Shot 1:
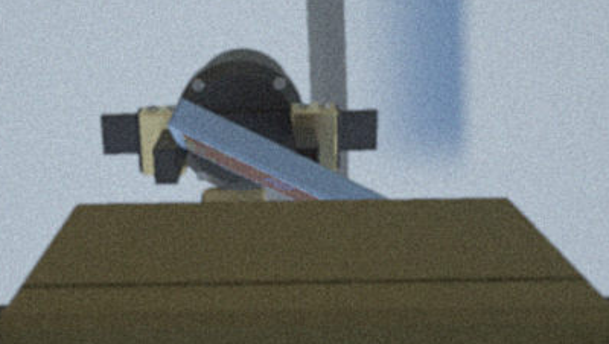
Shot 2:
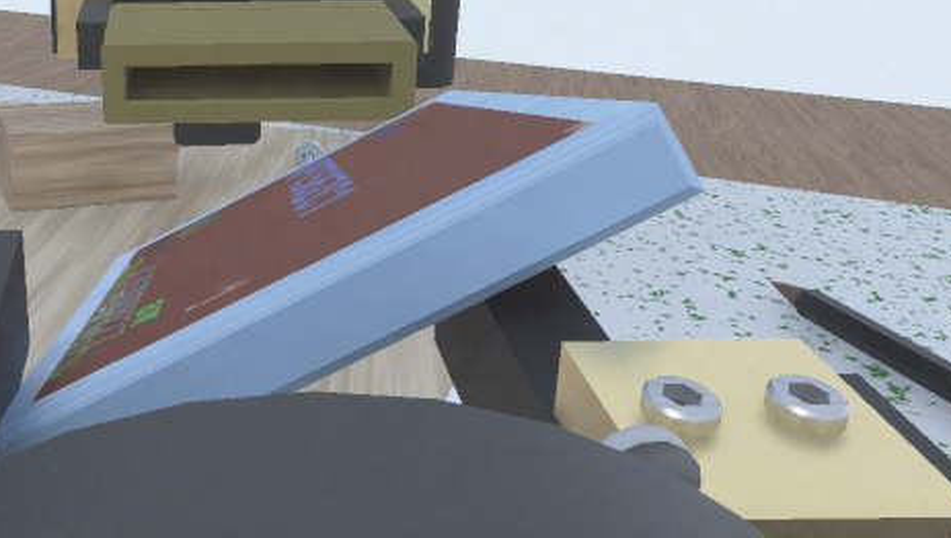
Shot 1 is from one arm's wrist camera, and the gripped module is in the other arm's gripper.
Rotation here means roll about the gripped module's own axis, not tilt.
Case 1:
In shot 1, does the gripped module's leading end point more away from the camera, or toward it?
Toward

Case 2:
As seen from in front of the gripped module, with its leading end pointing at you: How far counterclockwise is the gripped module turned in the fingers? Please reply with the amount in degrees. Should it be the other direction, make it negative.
-26
